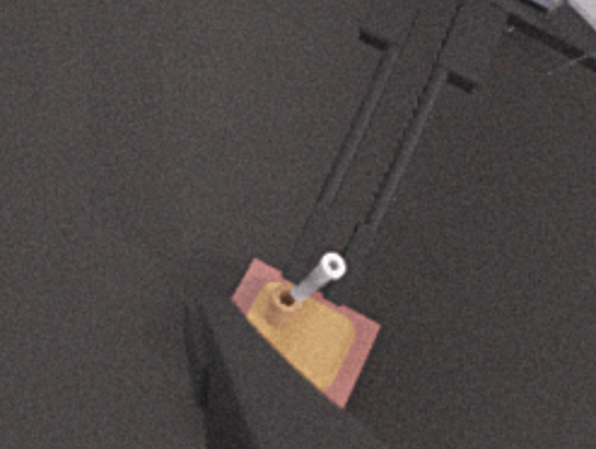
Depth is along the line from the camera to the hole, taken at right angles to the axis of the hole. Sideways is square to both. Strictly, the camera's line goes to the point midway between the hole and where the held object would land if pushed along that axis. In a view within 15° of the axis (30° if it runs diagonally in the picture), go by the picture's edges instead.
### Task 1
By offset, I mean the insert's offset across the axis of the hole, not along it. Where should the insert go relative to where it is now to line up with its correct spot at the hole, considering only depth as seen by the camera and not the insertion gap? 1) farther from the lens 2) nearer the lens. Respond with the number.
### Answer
1

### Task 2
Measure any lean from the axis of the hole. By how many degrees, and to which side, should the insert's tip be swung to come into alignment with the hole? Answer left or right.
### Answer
12.5 degrees, right

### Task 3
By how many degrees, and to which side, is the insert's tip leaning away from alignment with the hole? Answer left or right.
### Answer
12.5 degrees, left

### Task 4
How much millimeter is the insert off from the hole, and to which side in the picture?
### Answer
3 mm to the right

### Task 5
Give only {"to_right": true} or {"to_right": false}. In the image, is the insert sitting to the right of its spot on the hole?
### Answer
{"to_right": true}
